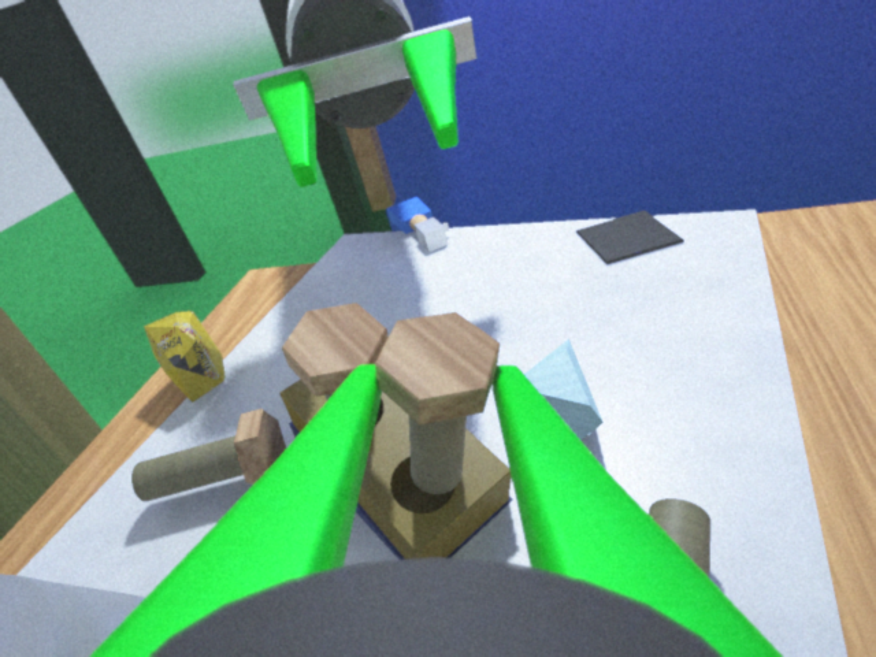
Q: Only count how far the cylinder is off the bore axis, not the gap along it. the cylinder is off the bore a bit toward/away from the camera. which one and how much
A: away, 2.2 mm
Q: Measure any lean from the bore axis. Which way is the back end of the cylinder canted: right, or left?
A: It's canted right.
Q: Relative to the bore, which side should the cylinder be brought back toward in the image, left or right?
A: Left
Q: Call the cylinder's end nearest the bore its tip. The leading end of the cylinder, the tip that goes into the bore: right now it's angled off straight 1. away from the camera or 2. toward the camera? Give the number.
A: 2
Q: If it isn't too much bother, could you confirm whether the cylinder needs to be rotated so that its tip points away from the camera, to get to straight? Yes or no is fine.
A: Yes
